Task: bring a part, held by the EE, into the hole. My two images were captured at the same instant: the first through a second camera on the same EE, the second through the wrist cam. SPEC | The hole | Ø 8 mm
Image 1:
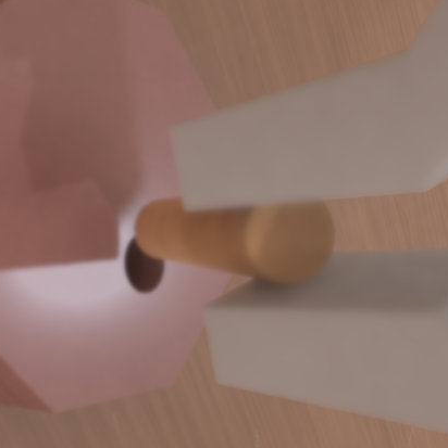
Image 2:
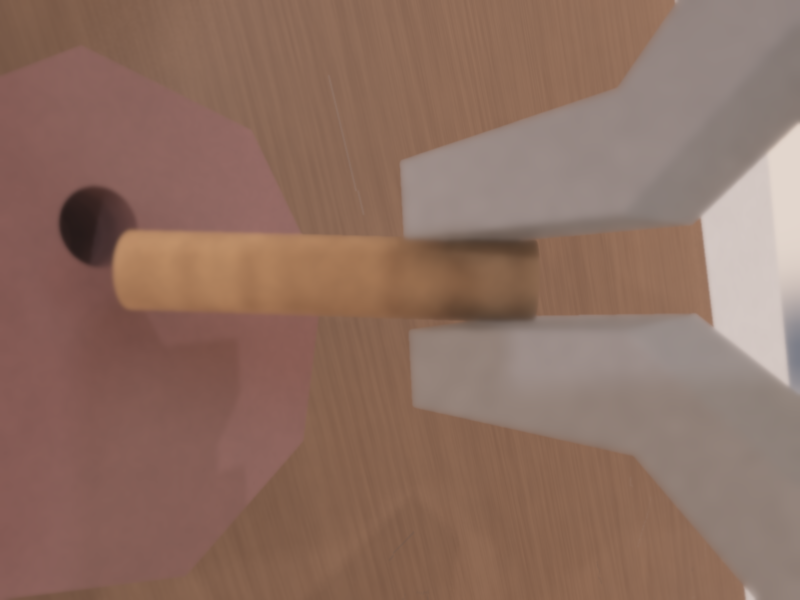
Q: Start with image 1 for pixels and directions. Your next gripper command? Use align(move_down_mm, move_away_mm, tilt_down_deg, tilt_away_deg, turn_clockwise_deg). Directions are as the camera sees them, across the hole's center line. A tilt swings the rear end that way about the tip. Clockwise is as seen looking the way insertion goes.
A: align(4.2, 1.4, -3, 35, 0)
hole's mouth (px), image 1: (145, 262)
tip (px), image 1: (162, 228)
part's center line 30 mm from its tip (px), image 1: (255, 233)
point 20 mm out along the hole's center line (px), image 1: (278, 259)
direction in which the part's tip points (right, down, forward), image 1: [-0.29, -0.05, 0.96]
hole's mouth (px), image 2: (99, 227)
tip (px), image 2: (132, 269)
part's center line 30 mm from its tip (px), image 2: (453, 279)
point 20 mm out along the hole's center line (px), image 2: (230, 203)
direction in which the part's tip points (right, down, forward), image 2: [-1.00, -0.03, 0.06]
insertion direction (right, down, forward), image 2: [-0.79, 0.03, 0.62]
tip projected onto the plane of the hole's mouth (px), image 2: (107, 272)
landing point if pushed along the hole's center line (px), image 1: (136, 230)

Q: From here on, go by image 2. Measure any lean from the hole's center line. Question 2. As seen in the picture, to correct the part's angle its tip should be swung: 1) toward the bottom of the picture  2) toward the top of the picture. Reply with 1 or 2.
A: 1
